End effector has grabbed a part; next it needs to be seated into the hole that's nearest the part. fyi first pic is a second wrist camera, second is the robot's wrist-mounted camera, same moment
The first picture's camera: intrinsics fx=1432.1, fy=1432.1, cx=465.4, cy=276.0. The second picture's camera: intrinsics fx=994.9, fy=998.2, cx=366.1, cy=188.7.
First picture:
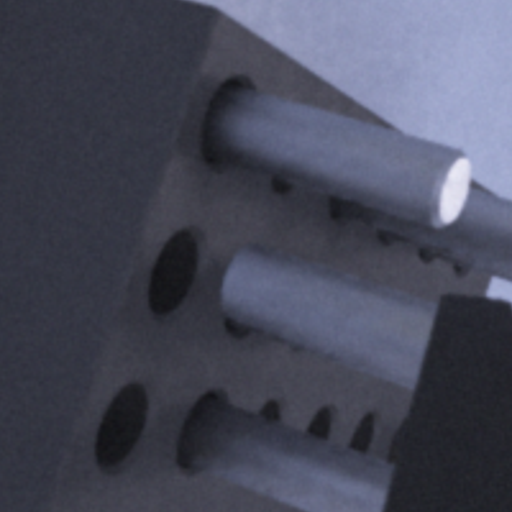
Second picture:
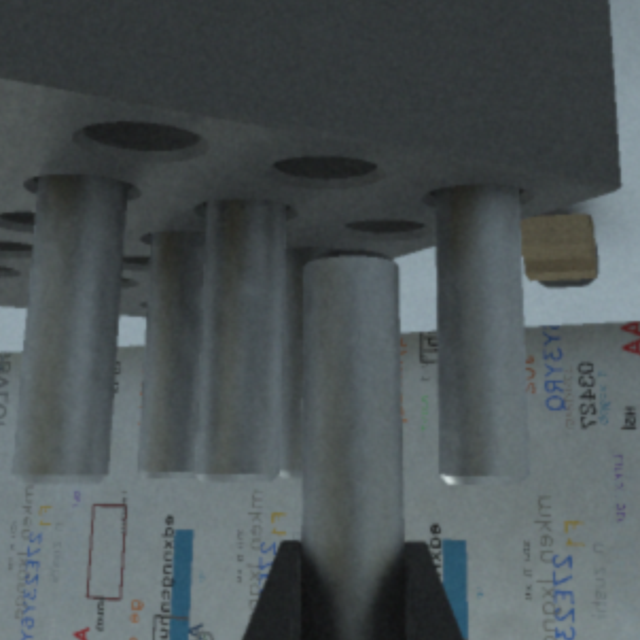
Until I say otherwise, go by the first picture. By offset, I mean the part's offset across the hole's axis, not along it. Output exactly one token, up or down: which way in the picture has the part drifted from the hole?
up
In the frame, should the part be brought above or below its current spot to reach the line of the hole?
Below
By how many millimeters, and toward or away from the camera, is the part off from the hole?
2.7 mm toward the camera.
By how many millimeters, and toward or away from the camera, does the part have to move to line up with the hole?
2.7 mm away from the camera.
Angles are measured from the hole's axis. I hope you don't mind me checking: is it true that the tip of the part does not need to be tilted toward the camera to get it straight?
No
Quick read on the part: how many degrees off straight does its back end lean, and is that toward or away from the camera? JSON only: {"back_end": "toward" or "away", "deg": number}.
{"back_end": "toward", "deg": 2.5}
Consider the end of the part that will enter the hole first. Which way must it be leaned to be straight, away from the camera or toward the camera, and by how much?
Toward the camera, 2.5°
